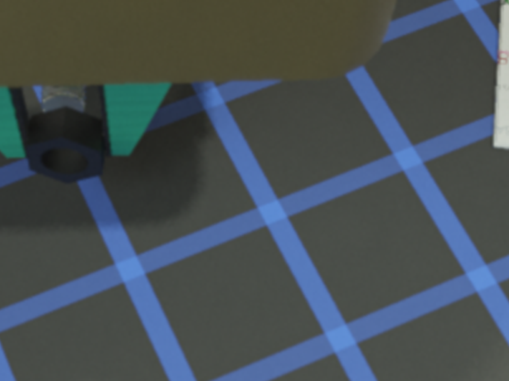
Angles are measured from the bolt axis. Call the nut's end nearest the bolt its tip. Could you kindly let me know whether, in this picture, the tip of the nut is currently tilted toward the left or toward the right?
The tip is tilted toward the right.

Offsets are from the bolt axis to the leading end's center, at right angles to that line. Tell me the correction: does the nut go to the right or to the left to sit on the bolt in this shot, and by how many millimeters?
To the left, 1 millimeter

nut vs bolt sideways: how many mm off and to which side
1 mm, right

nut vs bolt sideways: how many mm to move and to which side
1 mm, left

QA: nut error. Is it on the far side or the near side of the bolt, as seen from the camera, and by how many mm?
Near side, 3 mm

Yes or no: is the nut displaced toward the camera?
Yes
